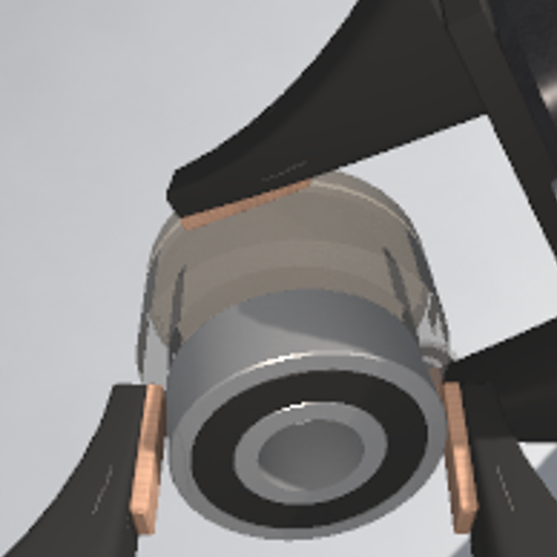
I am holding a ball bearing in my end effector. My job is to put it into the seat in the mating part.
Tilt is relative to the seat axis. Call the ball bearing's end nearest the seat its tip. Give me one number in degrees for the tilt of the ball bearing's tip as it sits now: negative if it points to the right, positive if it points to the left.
+5°

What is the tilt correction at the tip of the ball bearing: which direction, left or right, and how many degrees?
Right, 5°

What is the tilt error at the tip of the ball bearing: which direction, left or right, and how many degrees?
Left, 5°

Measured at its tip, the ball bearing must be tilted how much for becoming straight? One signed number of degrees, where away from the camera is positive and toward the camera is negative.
-2°

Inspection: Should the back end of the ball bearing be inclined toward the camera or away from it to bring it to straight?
The back end should be inclined 2° away from the camera.

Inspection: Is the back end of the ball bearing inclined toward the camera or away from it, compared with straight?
The back end is inclined 2° toward the camera.
